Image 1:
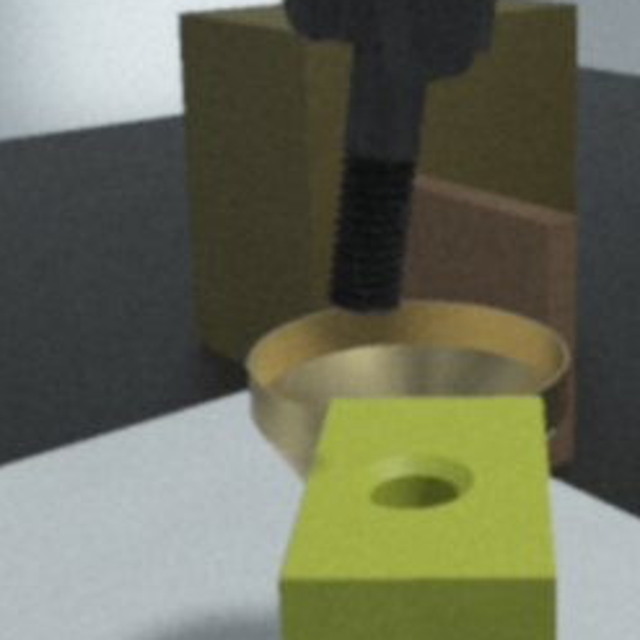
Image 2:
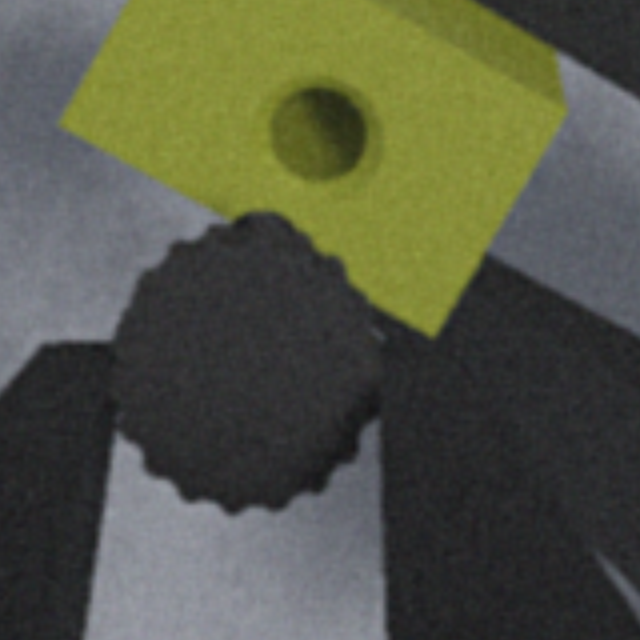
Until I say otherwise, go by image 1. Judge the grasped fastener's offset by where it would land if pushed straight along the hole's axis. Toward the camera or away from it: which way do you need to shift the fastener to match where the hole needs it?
Toward
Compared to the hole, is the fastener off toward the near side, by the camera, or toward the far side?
Toward the far side, 1.4 mm.
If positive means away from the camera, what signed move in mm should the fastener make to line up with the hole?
-1.4 mm
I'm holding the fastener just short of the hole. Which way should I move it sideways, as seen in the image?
Right.
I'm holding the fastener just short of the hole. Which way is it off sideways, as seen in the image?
Left.
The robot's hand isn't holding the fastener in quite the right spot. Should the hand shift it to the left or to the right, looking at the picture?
It should shift it to the right.
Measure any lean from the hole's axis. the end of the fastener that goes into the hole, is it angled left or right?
left
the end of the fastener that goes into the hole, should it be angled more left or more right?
right
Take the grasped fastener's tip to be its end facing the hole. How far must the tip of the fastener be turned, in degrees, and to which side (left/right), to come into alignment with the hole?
8 degrees, right
